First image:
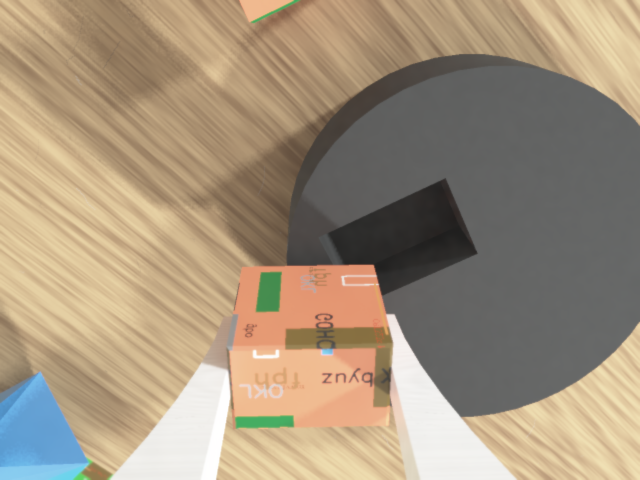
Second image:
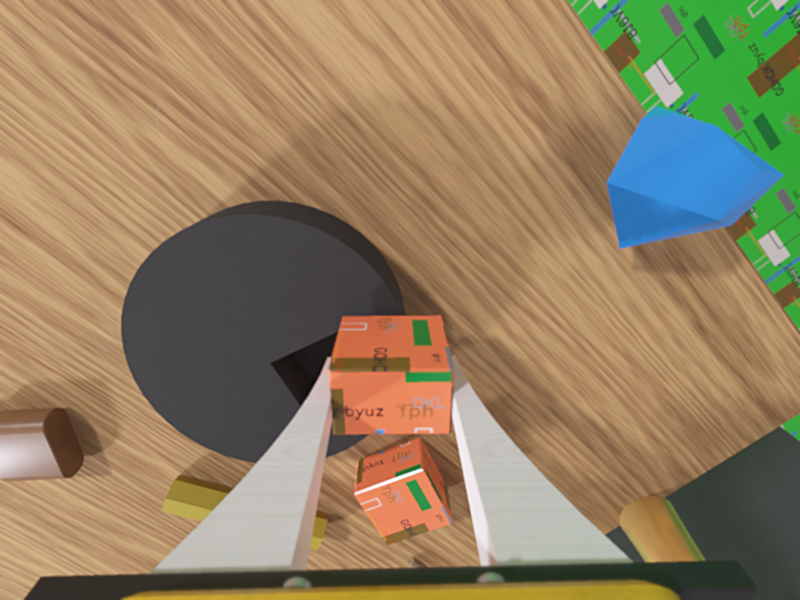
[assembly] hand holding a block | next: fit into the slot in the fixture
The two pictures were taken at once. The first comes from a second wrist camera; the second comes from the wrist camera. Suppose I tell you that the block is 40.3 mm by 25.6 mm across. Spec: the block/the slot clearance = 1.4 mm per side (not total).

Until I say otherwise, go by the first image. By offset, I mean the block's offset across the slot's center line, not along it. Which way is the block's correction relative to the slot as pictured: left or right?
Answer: Right
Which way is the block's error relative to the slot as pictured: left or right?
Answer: Left
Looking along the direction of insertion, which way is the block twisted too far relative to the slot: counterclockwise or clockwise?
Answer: clockwise
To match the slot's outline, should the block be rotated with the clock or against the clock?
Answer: against
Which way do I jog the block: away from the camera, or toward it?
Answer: toward
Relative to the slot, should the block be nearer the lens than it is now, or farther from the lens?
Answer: Nearer
